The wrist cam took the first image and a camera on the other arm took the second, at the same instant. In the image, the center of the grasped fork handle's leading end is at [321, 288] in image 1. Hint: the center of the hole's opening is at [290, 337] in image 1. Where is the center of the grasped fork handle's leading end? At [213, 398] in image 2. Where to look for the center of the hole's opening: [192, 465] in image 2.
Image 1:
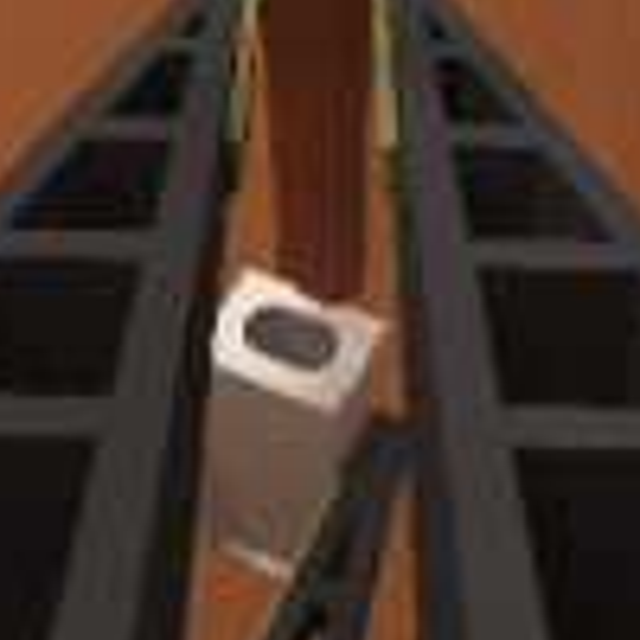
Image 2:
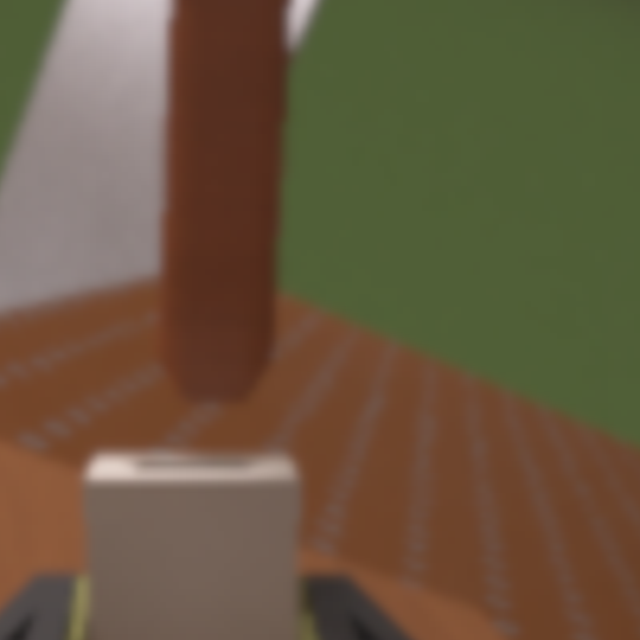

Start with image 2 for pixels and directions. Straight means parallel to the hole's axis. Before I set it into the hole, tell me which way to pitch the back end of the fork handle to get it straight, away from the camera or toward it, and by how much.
Away from the camera by 9°

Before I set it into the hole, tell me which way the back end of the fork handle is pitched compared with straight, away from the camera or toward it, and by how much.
Toward the camera by 9°

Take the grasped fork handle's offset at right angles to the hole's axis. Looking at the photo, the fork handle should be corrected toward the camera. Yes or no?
Yes

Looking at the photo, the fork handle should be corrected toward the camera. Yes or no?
Yes

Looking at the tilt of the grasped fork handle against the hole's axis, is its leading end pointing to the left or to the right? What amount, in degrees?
left, 2°

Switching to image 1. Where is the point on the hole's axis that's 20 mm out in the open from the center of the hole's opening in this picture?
[292, 223]

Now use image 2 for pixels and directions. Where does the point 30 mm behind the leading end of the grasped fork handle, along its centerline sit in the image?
[227, 69]

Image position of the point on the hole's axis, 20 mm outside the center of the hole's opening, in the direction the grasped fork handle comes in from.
[192, 246]

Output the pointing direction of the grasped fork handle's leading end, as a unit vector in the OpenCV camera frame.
[-0.04, 0.95, 0.31]

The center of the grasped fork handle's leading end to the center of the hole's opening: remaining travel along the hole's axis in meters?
0.0059 m

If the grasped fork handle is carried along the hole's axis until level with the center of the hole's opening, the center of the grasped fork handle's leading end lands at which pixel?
[213, 460]

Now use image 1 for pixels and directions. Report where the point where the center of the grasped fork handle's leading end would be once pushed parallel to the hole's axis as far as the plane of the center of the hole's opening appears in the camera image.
[320, 320]

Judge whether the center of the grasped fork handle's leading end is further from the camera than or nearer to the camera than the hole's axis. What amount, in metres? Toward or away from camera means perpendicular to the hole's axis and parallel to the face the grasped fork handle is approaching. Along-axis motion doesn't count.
further, 0.0027 m

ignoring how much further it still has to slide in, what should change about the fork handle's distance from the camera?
make it closer

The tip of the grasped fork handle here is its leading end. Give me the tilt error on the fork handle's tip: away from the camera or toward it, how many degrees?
Away from the camera, 9°
